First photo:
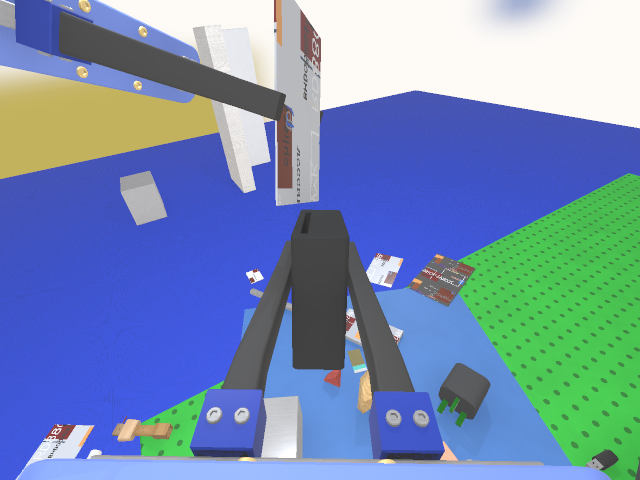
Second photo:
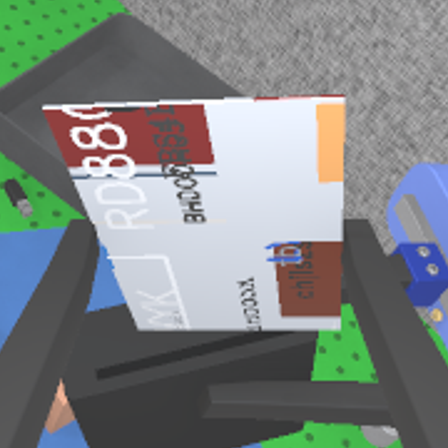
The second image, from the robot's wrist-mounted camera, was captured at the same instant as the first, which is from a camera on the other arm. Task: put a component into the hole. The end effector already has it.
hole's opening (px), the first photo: (306, 221)
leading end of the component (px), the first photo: (300, 203)
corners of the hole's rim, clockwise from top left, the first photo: (306, 212), (311, 212), (307, 233), (300, 233)
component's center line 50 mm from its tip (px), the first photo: (301, 96)
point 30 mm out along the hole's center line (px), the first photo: (307, 164)
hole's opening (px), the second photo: (197, 350)
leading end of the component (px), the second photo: (238, 328)
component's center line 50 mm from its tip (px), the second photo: (215, 219)
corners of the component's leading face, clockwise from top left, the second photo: (144, 327), (335, 326), (335, 330), (143, 330)
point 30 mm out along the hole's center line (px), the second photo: (190, 293)
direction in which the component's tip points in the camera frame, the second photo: [0.11, 0.58, 0.81]
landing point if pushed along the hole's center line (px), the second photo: (238, 348)
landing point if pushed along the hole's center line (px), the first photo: (300, 225)
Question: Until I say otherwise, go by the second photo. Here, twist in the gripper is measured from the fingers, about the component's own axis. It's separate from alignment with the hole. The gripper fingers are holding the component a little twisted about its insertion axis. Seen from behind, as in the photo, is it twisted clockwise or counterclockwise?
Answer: Clockwise
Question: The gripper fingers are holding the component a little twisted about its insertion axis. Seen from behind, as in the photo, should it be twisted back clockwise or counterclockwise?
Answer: Counterclockwise
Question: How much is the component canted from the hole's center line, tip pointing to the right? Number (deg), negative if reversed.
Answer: 5
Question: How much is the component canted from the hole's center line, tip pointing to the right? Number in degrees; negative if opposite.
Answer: 5
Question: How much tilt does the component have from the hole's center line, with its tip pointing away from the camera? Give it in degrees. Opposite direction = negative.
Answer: 1
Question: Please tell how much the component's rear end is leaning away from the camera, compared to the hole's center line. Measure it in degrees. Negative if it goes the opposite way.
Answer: -1
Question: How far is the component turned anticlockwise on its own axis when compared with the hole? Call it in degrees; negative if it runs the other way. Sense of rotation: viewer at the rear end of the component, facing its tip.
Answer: -18
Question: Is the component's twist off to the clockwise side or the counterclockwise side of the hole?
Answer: clockwise
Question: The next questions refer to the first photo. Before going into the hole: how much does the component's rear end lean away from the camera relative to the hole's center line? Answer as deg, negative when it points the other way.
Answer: 5
